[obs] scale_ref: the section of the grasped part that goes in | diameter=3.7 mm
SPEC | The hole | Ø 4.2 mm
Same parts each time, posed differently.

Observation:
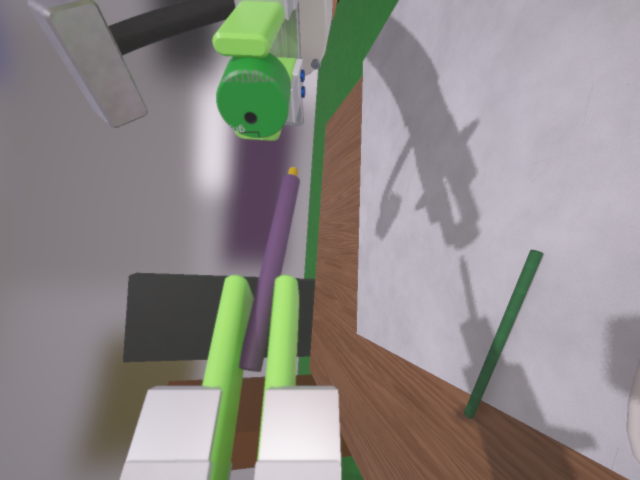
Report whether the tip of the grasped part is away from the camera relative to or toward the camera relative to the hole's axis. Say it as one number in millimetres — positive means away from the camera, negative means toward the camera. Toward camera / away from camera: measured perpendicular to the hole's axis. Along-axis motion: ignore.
+18
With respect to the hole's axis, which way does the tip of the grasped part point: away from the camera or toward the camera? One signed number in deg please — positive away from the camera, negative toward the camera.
-9
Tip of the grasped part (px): (293,170)
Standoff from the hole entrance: 1 mm

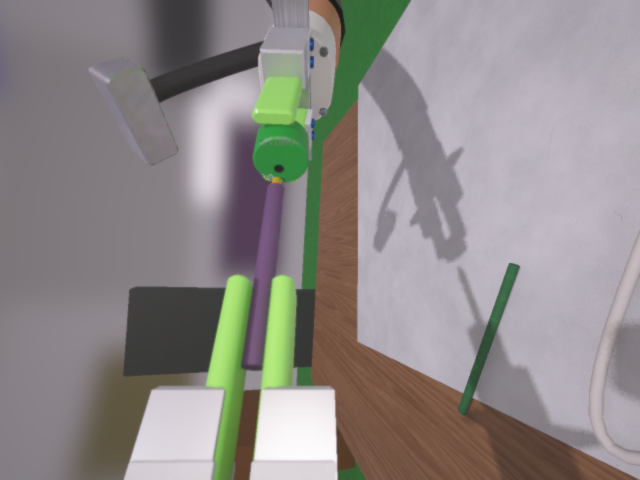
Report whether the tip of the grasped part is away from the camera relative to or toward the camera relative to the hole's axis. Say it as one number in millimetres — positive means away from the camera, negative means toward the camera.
-2
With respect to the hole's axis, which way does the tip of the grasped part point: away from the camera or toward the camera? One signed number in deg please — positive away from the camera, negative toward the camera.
-2
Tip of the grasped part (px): (276,180)
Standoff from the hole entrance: 10 mm

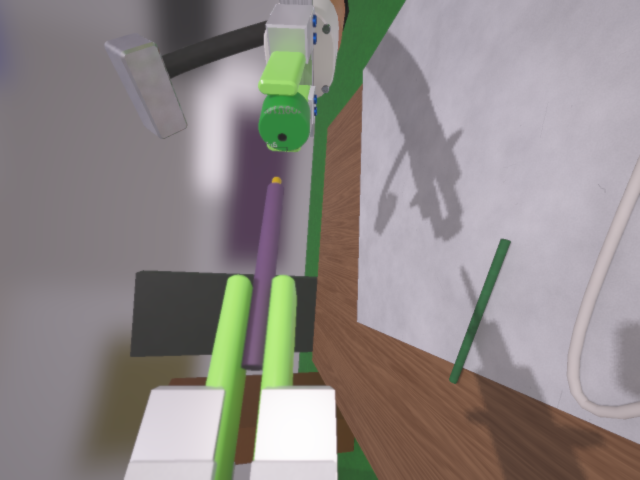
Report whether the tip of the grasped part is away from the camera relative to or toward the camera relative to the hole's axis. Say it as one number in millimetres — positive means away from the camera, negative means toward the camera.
0
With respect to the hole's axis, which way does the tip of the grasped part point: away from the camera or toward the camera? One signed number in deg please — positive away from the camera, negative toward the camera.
0
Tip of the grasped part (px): (276,180)
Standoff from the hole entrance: 30 mm
